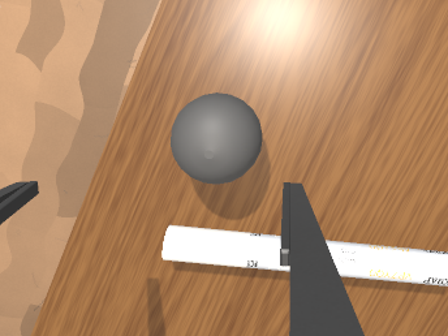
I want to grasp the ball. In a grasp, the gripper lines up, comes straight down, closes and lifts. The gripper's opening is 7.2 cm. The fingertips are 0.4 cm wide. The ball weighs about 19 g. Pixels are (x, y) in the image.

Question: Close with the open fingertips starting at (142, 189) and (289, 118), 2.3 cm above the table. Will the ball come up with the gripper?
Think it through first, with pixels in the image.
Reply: Way in: clear.
The fingers overlap it by 1.6 cm from their tips.
Width at the pads: 3.6 cm
Once gripped, the pads press on it about 20° from head-on.
Weight: about 19 g
Center of mass: (217, 138), 0.5 cm horizontally from the middle of where it's gripped
The pads can hold that.
Answer: Yes.
